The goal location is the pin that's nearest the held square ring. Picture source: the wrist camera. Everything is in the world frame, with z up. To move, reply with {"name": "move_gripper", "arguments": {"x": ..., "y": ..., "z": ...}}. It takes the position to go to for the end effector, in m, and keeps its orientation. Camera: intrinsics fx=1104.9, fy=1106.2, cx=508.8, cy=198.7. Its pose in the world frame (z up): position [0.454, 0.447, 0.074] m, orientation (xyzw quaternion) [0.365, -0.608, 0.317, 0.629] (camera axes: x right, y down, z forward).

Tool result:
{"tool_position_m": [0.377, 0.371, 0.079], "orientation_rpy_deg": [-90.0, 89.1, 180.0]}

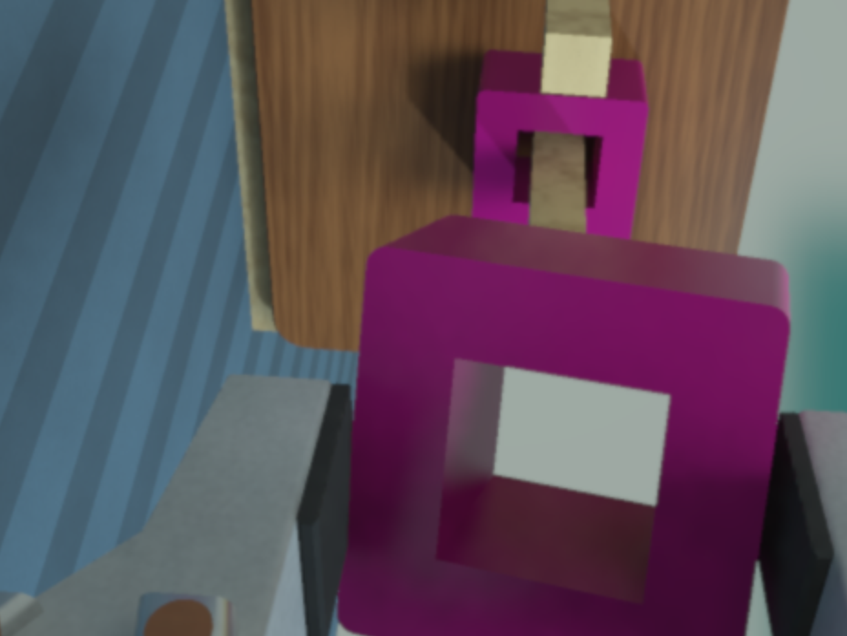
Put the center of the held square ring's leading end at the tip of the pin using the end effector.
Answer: {"name": "move_gripper", "arguments": {"x": 0.377, "y": 0.284, "z": 0.078}}
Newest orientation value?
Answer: [-90.0, 89.1, 180.0]
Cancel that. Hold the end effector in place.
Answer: {"name": "move_gripper", "arguments": {"x": 0.377, "y": 0.371, "z": 0.079}}
